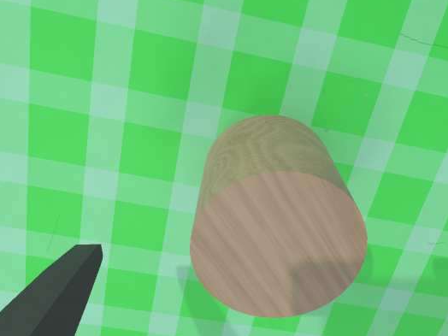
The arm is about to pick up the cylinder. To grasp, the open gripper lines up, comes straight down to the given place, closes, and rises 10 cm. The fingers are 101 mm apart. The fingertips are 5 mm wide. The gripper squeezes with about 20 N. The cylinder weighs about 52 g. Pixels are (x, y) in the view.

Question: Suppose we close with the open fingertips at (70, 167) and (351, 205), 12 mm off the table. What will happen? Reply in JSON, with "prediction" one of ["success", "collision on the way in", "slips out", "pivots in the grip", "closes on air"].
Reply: {"prediction": "success"}
